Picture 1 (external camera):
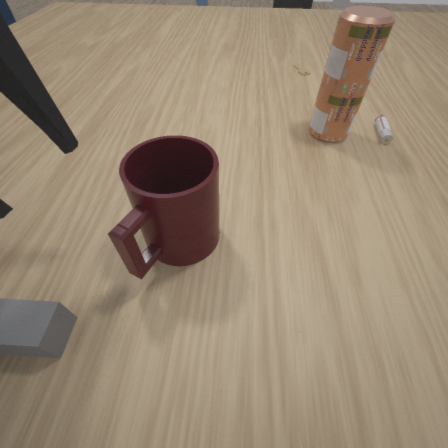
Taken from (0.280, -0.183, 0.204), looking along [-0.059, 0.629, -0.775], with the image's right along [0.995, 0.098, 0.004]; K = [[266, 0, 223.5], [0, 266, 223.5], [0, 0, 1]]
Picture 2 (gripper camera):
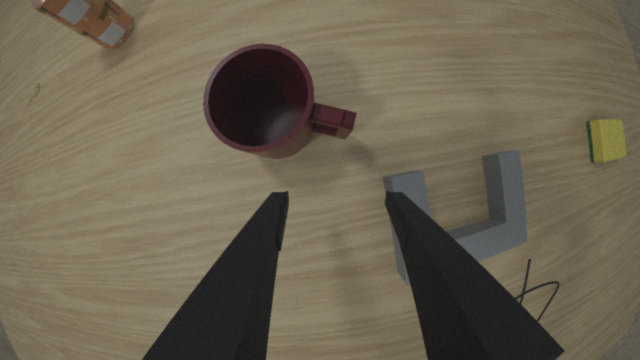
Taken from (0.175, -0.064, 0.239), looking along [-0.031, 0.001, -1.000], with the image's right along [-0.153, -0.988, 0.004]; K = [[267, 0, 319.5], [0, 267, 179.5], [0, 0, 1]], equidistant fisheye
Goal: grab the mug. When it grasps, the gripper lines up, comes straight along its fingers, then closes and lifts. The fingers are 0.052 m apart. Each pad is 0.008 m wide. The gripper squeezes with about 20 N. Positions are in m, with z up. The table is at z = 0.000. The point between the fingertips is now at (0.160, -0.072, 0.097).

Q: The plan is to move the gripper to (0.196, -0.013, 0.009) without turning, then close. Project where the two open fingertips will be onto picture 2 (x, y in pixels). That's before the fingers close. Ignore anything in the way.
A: (230, 157) and (287, 156)

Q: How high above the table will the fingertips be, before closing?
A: 0.009 m

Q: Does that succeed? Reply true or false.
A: false

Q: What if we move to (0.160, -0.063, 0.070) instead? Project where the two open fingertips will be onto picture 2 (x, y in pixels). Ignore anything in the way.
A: (280, 195) and (362, 195)

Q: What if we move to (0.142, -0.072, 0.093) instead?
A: (295, 228) and (387, 227)

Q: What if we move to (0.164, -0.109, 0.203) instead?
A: (455, 199) and (615, 192)

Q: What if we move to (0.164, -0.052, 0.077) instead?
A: (260, 192) and (344, 192)

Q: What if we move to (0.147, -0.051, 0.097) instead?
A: (255, 225) and (350, 226)

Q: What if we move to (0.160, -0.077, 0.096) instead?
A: (297, 195) and (392, 195)

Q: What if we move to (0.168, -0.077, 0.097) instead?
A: (296, 181) and (392, 181)
